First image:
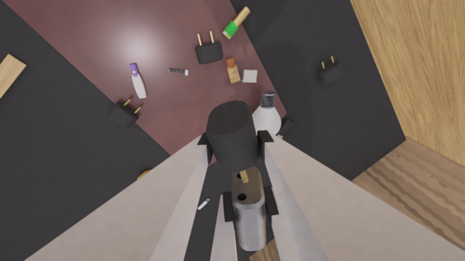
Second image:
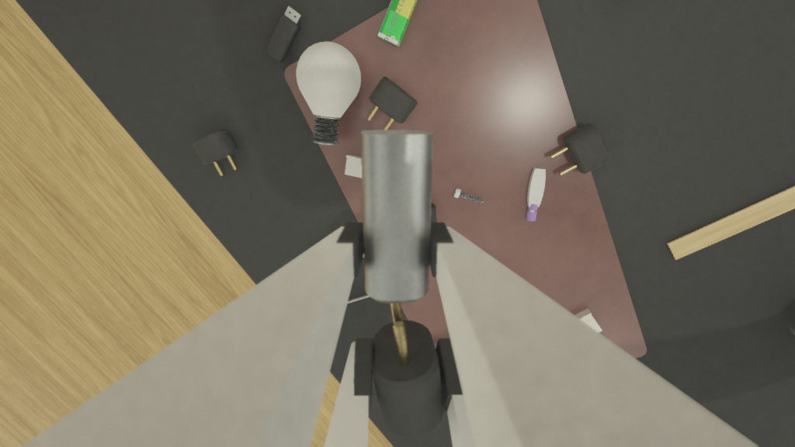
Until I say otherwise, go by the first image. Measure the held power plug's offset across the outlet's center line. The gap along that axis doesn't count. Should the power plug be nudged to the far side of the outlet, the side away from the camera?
No
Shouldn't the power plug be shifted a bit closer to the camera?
Yes
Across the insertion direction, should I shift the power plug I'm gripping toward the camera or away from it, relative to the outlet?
I should shift it toward the camera.
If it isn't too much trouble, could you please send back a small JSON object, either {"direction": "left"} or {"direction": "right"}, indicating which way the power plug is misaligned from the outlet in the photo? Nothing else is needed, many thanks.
{"direction": "right"}
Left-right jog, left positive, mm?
3 mm
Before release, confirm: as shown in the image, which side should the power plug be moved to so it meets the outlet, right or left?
Left
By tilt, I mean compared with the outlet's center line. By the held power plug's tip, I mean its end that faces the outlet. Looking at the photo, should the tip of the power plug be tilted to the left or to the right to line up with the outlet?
To the left.
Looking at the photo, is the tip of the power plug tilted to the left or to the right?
To the right.
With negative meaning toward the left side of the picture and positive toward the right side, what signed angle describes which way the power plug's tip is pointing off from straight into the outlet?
+8°
